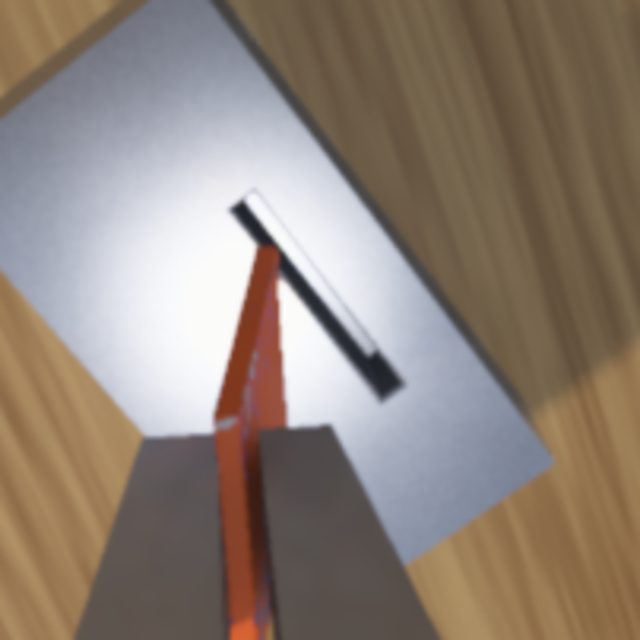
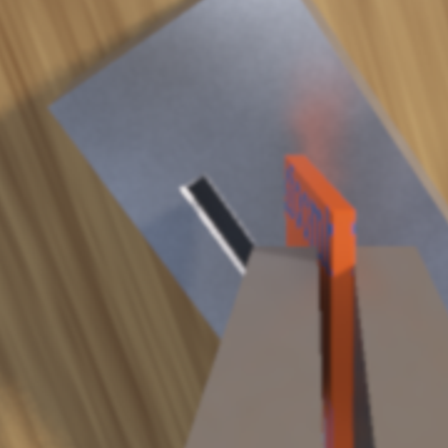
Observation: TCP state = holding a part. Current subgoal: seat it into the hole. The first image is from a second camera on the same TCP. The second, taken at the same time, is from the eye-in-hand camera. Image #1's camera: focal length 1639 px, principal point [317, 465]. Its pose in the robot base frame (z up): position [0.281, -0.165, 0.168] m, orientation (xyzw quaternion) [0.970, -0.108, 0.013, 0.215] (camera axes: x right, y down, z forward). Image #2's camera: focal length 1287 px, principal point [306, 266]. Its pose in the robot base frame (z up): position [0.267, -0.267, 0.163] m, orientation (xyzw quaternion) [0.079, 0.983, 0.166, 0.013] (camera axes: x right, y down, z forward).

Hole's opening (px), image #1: [319, 299]
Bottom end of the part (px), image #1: [274, 365]
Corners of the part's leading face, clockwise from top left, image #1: [254, 246], [278, 245], [292, 476], [271, 476]
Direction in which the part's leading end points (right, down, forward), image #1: [0.07, -0.50, 0.86]
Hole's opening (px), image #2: [254, 265]
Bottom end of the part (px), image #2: [294, 259]
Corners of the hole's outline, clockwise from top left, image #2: [184, 189], [204, 176], [320, 337], [301, 349]
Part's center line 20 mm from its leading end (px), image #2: [322, 306]
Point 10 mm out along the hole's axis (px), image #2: [250, 293]
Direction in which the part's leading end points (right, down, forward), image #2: [-0.14, -0.24, 0.96]
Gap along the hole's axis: 8.0 mm
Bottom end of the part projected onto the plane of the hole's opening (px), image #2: [295, 238]
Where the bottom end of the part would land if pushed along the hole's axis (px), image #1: [270, 336]

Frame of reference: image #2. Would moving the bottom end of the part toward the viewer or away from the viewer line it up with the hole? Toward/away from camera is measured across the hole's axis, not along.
Away

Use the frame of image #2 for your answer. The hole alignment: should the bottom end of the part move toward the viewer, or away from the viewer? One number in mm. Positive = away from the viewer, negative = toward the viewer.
3.8

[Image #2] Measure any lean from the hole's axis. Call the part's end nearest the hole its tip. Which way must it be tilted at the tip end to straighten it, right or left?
right

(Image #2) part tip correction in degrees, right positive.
8

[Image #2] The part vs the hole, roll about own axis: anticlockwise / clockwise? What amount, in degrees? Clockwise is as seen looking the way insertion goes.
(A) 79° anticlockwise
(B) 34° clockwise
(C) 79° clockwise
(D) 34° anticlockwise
B

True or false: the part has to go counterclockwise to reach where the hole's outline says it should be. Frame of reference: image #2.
True.

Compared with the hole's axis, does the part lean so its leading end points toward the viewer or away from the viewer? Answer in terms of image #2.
Away

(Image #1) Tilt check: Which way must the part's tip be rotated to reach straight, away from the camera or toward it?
The tip must be rotated 4° away from the camera.

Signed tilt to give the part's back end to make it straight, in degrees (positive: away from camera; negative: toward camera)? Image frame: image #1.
-4°
